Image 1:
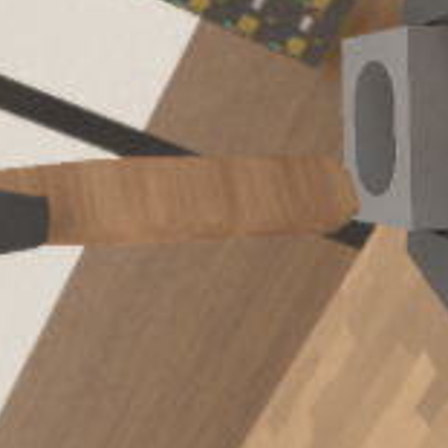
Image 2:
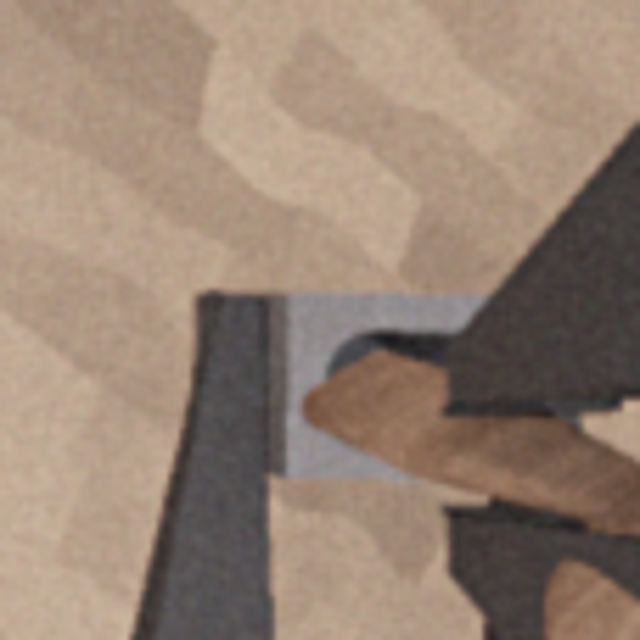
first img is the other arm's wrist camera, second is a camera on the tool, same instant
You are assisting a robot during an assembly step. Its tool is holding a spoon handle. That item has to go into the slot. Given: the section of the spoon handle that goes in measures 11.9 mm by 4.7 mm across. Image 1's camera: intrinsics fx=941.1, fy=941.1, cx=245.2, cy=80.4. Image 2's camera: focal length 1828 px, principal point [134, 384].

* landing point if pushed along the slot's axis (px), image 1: [375, 190]
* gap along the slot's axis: 4.0 mm
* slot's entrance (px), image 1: [374, 128]
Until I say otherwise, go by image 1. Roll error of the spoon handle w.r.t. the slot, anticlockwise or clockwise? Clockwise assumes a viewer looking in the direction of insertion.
anticlockwise
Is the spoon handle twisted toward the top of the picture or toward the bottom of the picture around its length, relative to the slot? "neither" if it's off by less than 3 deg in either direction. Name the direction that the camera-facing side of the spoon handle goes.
up
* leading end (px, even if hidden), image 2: [341, 386]
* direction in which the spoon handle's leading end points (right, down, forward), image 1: [0.91, 0.01, 0.42]
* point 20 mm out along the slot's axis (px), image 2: [474, 389]
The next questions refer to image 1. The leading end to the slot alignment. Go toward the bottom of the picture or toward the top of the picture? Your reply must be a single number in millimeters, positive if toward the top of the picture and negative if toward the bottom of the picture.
+9.1
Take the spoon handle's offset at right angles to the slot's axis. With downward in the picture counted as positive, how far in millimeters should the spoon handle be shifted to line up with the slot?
-9.1 mm
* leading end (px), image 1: [350, 191]
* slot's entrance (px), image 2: [411, 386]
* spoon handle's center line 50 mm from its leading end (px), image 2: [512, 453]
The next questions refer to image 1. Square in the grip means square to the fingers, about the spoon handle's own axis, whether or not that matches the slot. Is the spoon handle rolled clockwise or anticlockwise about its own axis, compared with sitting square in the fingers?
anticlockwise
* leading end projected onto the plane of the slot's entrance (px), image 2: [330, 386]
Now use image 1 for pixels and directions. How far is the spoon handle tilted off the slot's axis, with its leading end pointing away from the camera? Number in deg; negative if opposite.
+5
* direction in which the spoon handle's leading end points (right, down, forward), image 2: [-0.16, -0.11, 0.98]
